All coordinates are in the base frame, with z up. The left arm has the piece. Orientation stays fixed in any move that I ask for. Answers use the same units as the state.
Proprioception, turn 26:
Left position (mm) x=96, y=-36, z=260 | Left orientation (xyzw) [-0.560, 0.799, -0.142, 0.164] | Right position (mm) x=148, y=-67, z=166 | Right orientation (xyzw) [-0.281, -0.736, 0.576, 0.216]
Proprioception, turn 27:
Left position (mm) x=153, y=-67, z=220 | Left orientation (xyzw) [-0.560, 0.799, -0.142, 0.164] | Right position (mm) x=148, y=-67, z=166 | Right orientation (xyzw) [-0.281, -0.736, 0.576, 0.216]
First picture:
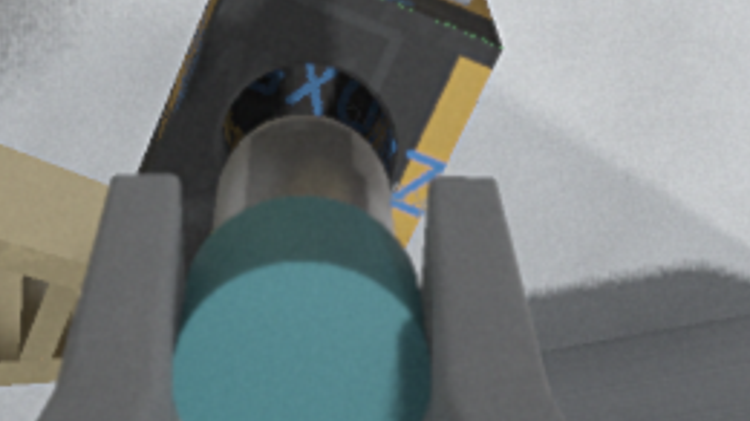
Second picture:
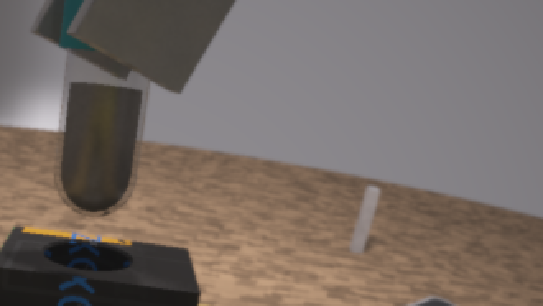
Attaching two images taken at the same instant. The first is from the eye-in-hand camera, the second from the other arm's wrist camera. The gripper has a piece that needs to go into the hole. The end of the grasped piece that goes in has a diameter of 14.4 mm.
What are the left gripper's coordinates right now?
x=153, y=-67, z=220
